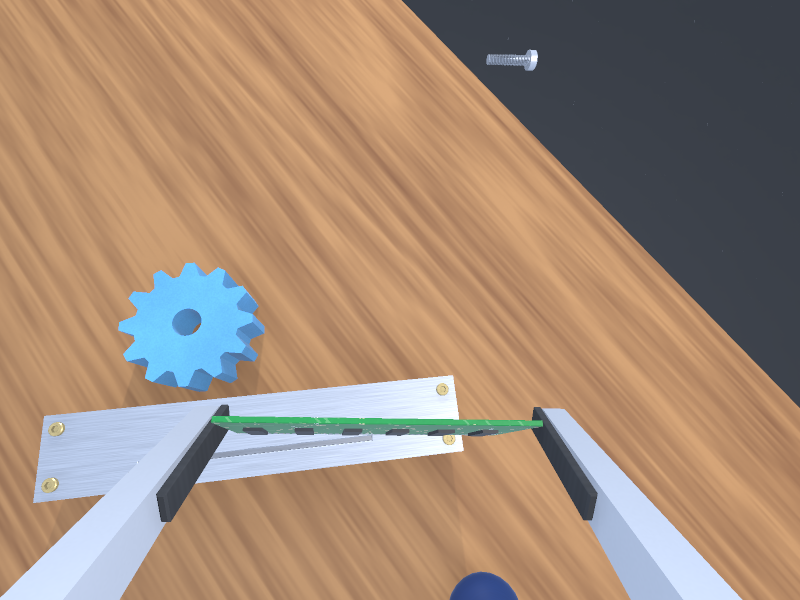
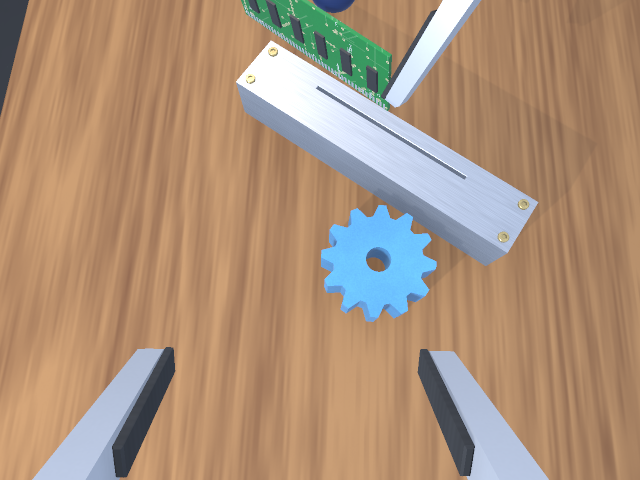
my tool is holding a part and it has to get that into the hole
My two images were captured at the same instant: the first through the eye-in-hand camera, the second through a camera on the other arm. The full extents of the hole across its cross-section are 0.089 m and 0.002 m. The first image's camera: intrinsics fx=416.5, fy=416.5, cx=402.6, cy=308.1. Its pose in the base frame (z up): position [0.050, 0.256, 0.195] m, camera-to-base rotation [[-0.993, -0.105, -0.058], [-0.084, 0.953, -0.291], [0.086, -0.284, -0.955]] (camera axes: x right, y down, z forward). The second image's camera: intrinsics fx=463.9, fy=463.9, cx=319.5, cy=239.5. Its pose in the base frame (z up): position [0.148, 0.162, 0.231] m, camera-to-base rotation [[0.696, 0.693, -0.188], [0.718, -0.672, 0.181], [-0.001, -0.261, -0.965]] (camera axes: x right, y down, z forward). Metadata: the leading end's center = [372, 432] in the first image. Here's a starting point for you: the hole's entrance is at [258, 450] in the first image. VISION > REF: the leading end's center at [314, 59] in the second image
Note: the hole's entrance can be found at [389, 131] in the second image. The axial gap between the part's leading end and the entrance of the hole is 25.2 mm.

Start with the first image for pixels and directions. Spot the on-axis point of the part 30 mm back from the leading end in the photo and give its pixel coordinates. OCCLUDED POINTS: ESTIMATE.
[384, 423]
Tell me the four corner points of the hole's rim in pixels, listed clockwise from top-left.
[142, 461], [367, 435], [367, 440], [142, 466]
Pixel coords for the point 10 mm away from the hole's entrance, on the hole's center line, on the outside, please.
[251, 452]
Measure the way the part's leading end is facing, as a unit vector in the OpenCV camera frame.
[-0.18, 0.35, 0.92]
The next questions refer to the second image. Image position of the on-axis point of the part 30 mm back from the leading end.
[304, 11]
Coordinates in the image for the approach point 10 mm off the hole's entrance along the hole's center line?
[392, 121]
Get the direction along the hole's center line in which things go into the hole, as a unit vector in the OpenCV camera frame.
[0.00, 0.26, 0.97]
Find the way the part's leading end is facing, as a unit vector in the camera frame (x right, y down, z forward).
[0.12, 0.27, 0.96]
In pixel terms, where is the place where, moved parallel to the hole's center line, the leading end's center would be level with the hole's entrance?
[314, 90]
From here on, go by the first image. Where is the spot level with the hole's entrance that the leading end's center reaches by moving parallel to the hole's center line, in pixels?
[371, 432]
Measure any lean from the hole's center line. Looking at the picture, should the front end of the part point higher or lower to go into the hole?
higher
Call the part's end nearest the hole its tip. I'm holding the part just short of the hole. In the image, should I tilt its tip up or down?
Up
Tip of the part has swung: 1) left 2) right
1
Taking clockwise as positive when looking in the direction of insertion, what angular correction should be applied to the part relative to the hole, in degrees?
-6°
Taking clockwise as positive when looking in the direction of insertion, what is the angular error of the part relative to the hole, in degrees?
6°
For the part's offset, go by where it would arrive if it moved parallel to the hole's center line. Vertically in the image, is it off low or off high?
High
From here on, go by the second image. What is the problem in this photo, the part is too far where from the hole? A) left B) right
A
